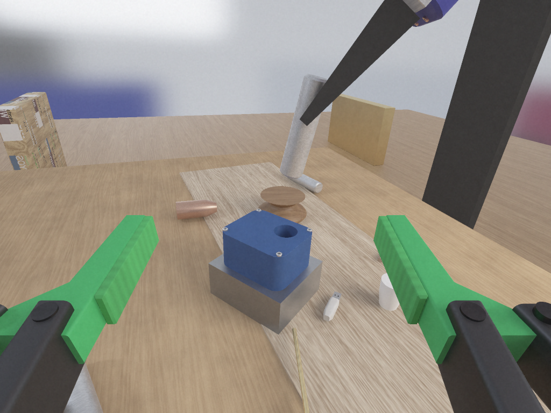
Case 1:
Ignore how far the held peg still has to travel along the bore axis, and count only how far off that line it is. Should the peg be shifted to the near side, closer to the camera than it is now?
Yes
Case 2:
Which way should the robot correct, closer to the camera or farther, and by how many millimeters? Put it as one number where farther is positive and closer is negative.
-11 mm
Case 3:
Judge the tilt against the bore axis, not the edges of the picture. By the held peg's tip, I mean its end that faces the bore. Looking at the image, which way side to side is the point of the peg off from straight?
Left
